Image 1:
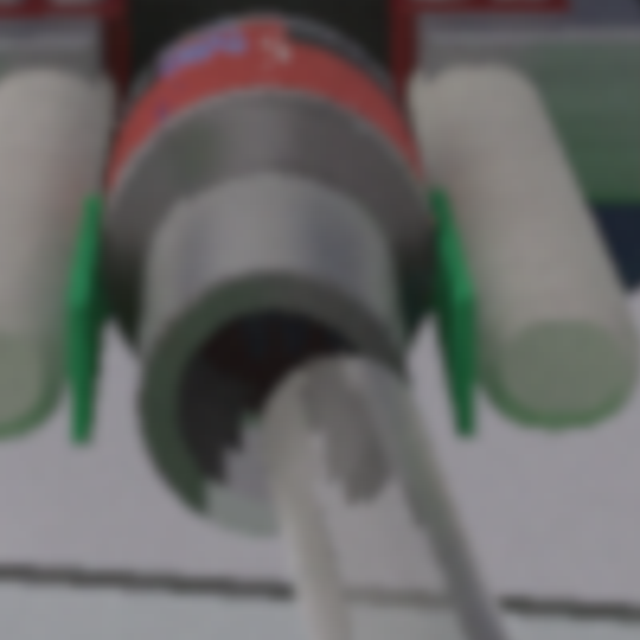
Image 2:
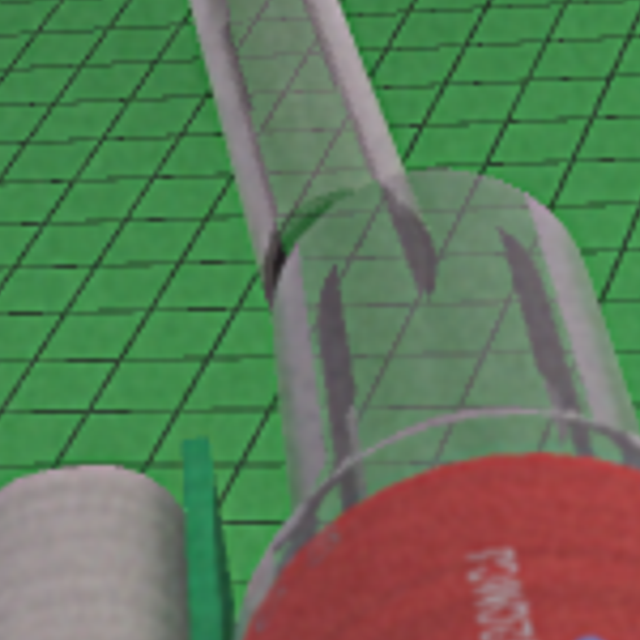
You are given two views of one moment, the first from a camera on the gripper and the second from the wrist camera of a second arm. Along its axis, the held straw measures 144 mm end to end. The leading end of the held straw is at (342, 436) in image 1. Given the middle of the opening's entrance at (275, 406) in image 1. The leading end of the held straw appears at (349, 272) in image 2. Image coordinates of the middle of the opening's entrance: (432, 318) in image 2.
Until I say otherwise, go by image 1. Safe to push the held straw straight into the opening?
No. Tilt the held straw's rear end 3° to the left, pivoting on its tip. Move the held straw 4.2 mm to the left. Then push it straight in.
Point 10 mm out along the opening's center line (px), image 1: (277, 447)
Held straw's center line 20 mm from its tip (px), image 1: (372, 527)
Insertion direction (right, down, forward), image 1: [-0.07, -0.34, 0.94]
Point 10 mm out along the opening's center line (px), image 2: (418, 252)
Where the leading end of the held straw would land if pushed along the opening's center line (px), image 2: (358, 326)
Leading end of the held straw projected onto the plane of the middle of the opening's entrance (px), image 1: (339, 403)
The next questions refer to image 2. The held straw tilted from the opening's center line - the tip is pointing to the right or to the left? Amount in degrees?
Right, 3°
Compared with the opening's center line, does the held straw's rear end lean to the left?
Yes
